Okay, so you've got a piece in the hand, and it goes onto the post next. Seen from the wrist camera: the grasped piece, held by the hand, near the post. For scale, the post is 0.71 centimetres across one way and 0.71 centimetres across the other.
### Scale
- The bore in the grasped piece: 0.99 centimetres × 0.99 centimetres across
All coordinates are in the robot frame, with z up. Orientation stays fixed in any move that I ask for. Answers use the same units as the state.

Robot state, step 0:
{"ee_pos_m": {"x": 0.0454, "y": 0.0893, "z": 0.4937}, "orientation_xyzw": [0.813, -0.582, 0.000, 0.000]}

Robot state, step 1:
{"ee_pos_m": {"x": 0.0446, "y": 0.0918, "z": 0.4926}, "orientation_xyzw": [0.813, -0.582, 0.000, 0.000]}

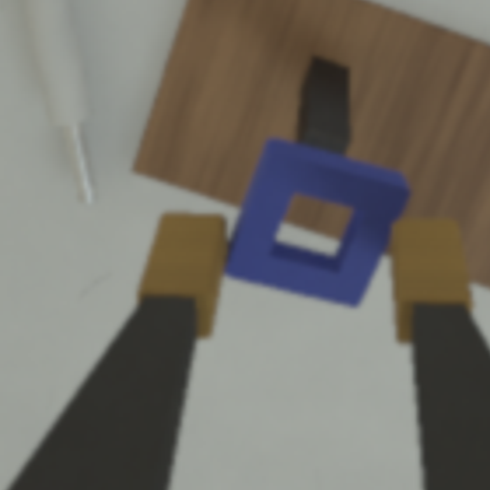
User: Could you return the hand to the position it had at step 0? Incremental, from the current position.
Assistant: {"x": 0.0008, "y": -0.0025, "z": 0.0011}
